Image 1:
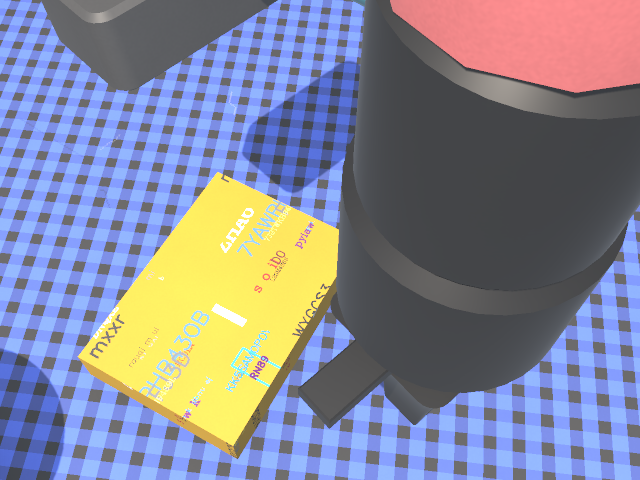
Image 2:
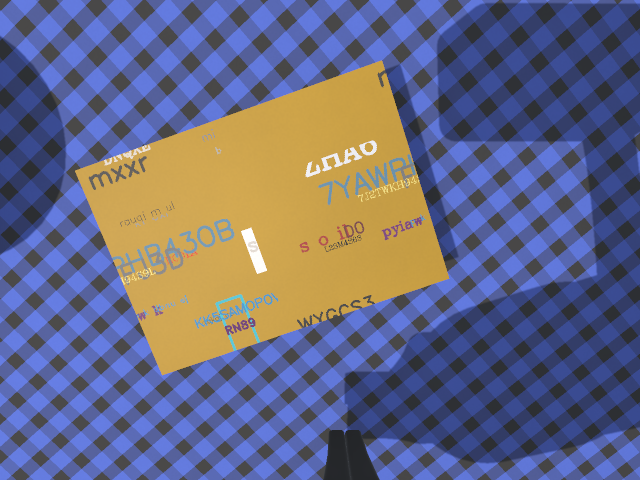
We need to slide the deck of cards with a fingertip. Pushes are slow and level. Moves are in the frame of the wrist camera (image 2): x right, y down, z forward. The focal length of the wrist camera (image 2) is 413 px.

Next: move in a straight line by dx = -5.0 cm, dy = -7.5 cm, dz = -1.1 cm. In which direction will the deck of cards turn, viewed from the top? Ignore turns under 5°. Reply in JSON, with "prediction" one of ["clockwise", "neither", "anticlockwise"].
{"prediction": "clockwise"}

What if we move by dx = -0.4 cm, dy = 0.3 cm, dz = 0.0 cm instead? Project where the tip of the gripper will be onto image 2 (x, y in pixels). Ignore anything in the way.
(332, 459)
